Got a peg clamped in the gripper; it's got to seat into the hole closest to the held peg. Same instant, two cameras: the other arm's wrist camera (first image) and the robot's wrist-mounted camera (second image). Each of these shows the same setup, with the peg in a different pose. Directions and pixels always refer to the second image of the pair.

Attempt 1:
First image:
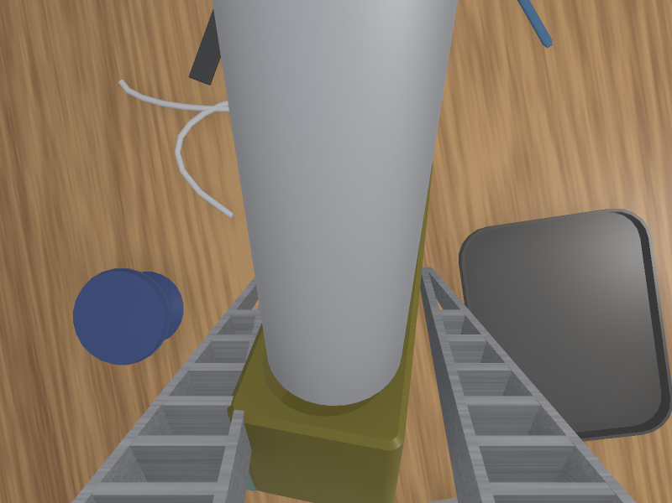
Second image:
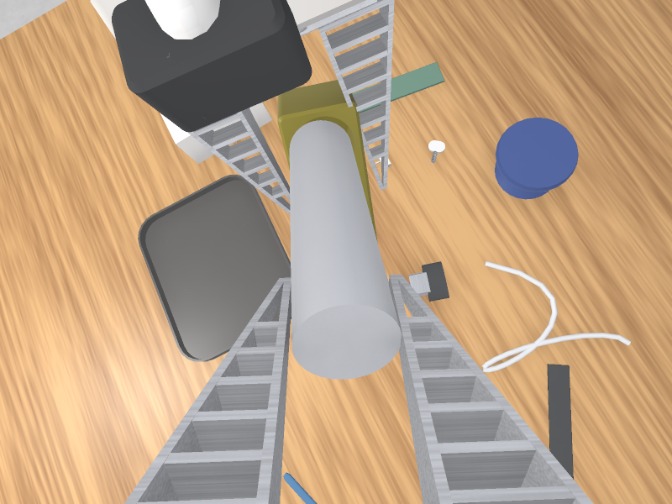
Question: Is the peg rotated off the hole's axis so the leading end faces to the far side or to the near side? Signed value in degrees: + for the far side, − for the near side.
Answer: -2

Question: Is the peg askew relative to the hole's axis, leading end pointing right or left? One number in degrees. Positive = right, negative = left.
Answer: 1

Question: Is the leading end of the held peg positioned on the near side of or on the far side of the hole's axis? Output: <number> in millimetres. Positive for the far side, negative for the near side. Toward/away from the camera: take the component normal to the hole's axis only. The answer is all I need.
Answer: -1.6

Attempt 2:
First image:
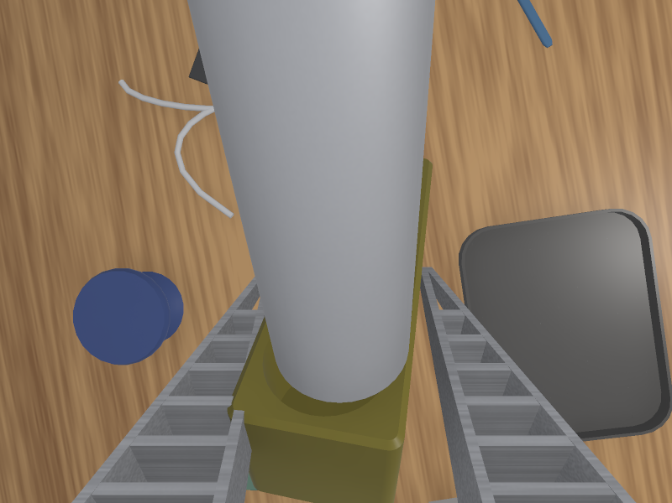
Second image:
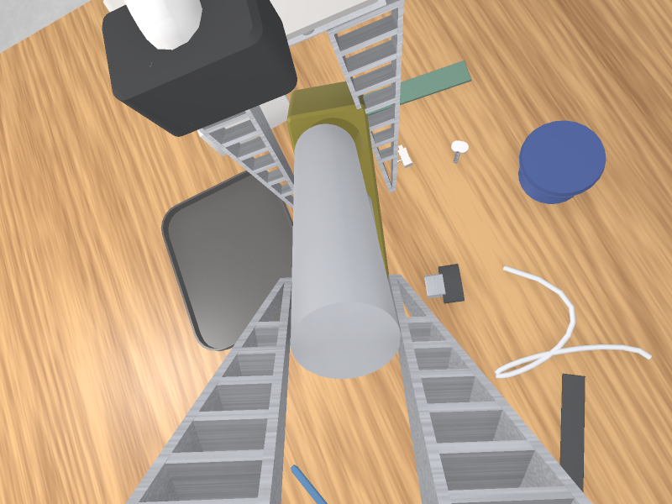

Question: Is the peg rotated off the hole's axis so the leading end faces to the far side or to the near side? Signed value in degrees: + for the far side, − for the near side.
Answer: 0

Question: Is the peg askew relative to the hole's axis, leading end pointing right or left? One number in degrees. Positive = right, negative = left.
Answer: -2

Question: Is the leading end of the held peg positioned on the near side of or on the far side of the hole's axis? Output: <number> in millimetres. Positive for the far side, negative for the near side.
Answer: -0.2

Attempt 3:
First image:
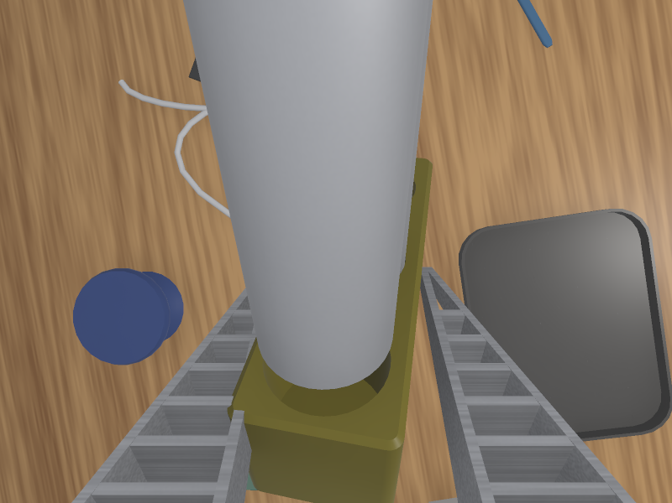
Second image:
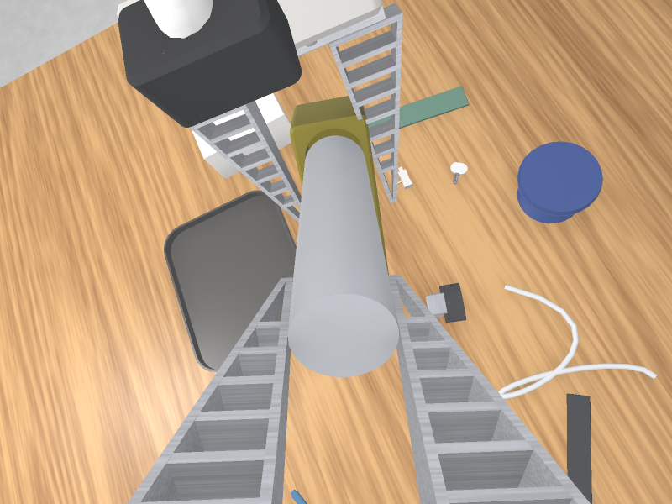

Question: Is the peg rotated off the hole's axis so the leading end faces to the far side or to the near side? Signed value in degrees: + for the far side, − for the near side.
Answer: 0

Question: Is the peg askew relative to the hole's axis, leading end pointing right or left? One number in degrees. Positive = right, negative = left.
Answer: 0

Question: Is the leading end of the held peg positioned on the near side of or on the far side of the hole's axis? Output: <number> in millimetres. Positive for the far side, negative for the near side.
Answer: 0.0

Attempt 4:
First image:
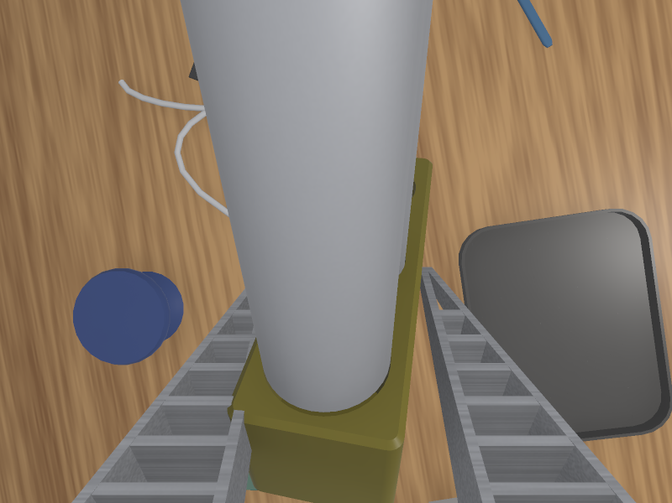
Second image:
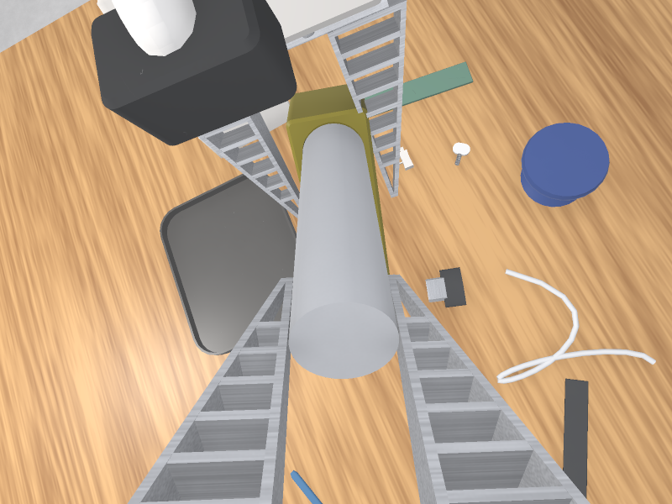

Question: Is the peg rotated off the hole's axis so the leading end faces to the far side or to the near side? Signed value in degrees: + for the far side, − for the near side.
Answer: 0

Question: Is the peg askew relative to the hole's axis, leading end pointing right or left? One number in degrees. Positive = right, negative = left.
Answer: 0

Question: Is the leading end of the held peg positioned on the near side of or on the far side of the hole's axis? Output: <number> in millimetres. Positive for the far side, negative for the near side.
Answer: 0.0

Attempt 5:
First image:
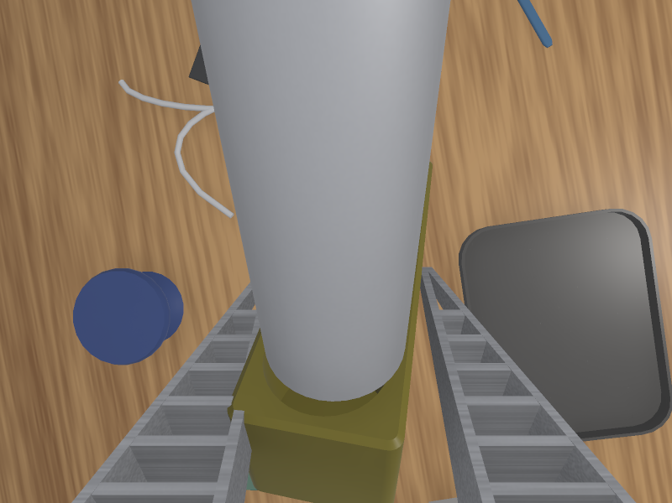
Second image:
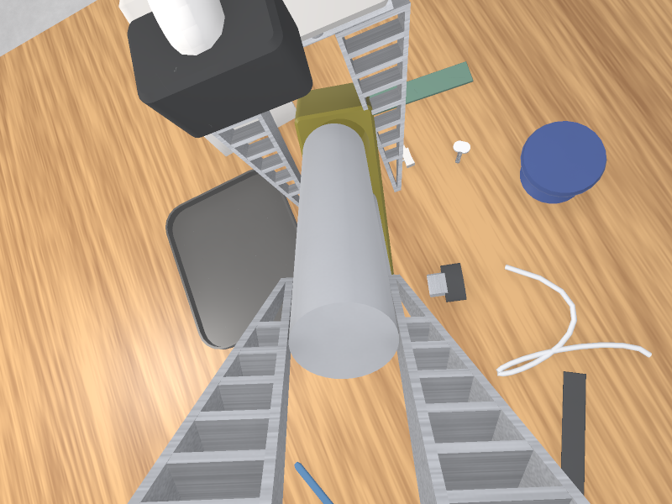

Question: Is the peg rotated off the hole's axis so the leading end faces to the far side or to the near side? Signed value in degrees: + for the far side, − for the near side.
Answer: 0

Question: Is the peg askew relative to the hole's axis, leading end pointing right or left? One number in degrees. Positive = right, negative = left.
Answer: 0

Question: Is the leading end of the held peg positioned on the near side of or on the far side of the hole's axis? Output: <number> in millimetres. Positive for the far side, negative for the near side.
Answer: -2.6

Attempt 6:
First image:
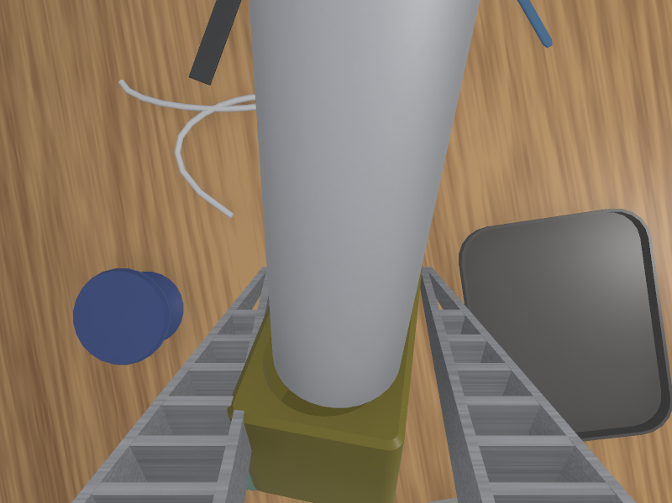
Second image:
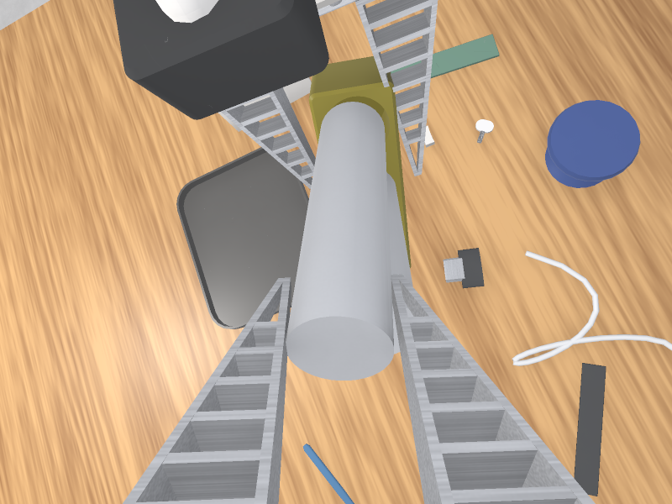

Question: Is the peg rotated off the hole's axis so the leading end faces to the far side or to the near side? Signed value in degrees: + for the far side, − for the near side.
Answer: -4

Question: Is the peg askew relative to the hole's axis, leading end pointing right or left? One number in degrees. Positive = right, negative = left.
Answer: 3

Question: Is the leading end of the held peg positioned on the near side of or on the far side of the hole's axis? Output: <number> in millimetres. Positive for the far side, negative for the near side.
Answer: 1.0
